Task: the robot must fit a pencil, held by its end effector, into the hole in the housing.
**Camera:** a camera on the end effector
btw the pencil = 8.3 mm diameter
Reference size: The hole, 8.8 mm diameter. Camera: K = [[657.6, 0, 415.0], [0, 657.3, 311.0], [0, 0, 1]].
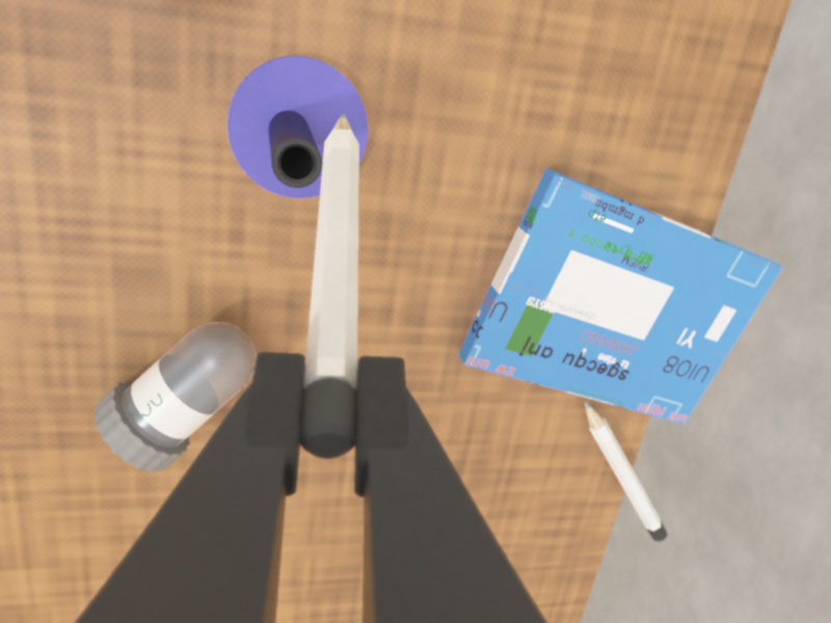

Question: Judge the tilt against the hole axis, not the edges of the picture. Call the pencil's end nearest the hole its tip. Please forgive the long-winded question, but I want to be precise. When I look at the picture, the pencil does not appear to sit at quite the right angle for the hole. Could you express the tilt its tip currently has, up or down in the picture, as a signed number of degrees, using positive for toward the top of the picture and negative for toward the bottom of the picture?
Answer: +17.1°
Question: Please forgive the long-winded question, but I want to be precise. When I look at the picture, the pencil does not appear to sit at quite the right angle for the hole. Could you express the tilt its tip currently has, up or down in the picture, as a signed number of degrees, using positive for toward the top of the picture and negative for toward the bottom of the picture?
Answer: +17.1°
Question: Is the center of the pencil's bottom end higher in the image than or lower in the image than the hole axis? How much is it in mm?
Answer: higher, 12.0 mm
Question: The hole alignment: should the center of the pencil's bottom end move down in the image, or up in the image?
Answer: down
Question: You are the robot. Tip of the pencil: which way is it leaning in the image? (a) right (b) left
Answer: a
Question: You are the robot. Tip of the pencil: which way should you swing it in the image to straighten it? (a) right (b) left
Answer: b
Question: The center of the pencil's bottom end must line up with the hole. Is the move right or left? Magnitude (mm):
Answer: left, 12.7 mm
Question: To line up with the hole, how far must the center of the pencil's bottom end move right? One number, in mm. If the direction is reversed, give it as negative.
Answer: -12.7
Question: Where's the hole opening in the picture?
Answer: (297, 163)
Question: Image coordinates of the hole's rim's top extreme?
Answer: (295, 147)
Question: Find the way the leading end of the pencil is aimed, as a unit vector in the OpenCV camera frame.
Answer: [-0.06, -0.68, 0.73]
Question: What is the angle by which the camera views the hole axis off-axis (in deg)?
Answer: 12.9°
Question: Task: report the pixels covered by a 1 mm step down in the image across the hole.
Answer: 3.8
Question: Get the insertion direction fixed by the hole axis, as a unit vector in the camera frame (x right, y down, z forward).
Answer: [-0.22, -0.42, 0.88]
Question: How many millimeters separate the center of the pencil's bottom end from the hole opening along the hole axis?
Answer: Can't tell exactly when looking along the axis: about 0 to 16 mm. A look from the side would settle it.
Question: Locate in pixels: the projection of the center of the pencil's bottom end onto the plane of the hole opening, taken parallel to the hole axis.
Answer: (343, 115)
